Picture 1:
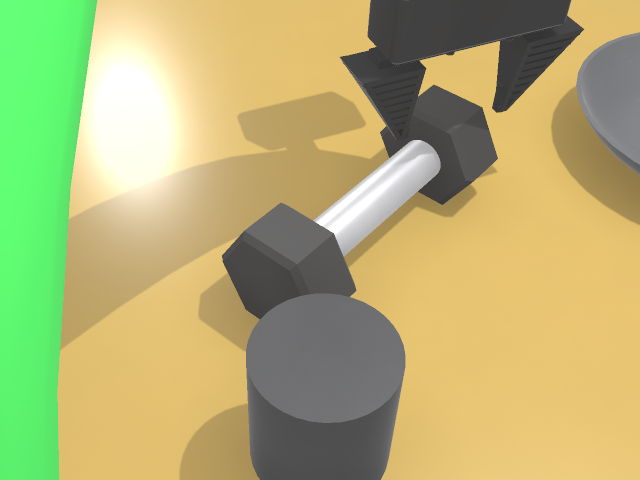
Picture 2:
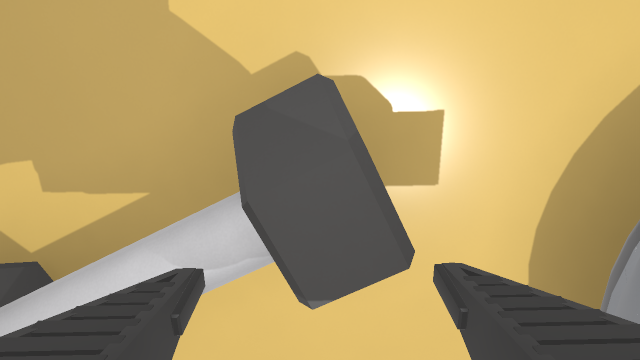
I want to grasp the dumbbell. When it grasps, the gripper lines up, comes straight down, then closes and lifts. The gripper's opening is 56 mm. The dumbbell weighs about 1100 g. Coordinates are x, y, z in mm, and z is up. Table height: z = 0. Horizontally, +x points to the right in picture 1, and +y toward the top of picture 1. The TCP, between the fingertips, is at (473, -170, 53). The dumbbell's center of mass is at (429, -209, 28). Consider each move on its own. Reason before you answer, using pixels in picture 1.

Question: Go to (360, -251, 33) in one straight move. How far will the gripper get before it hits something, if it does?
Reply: Path of the gripper's tip: (451, 122) to (232, 250)
Height above the table: 53 mm to 33 mm
After 6 mm, a finger hits the dumbbell at (483, 112).
Answer: About 6 mm

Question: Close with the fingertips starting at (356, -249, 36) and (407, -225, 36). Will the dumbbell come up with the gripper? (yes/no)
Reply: Open fingertips: (225, 243) and (328, 212)
Their height above the table: 36 mm
Way in: a finger hits the dumbbell at (343, 207).
Answer: no

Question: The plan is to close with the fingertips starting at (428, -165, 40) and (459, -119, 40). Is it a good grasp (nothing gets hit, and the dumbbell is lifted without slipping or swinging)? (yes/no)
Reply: Open fingertips: (365, 134) and (414, 87)
Their height above the table: 40 mm
Way in: clear.
Between the pads: nothing. They close 3 mm to the side of it.
Answer: no
